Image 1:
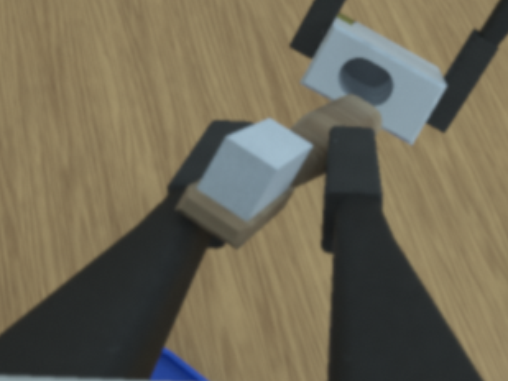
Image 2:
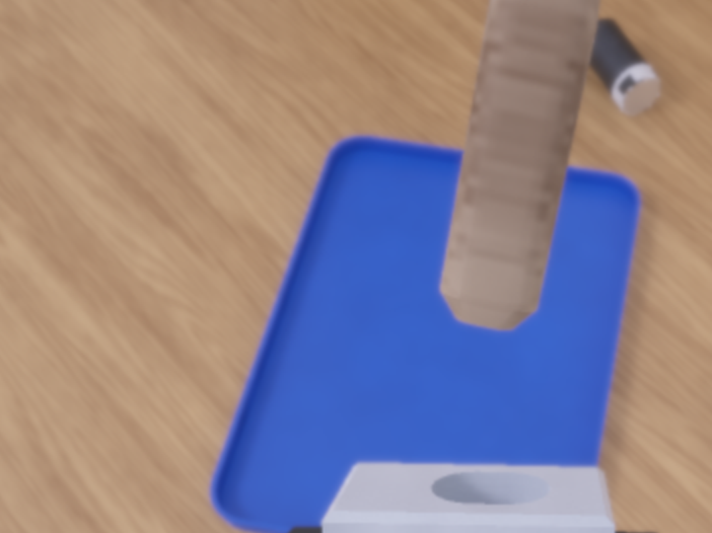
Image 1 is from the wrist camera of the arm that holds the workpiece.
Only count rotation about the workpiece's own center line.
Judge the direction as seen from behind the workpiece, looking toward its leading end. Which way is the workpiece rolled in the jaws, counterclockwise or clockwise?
Clockwise

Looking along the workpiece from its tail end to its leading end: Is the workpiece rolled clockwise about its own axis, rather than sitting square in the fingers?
Yes

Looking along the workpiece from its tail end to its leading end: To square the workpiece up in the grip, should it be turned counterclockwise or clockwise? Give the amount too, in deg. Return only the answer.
Counterclockwise, 27.3°
